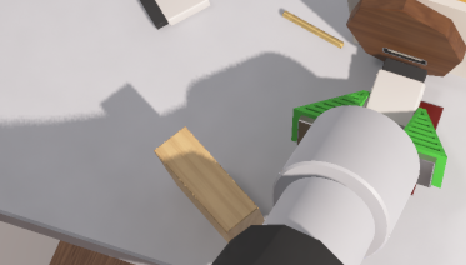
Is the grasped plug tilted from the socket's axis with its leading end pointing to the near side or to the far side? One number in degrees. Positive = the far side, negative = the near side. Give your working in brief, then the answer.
Leading end at (406, 64)
30 mm back along its center line: (391, 108)
If it were straight, that would be at (390, 104)
The difference has a component of 3.9 px to the far side
At about 0.63 px/mm, that's 3.9 / 0.63 = 6.2 mm
Its back end leans asin(6.2 / 30) = 12° that way, so its leading end points to the near side
=> -12
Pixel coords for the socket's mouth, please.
(404, 56)
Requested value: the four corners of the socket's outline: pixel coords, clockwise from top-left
(383, 47), (425, 61), (425, 65), (383, 51)
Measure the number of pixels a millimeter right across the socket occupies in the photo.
1.6
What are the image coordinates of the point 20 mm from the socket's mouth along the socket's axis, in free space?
(393, 82)
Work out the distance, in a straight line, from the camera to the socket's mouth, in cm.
63.3 cm
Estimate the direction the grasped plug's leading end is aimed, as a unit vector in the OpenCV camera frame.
[0.32, -0.94, 0.06]
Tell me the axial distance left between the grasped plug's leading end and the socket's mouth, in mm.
3.7 mm
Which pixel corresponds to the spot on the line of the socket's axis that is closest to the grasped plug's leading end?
(402, 61)
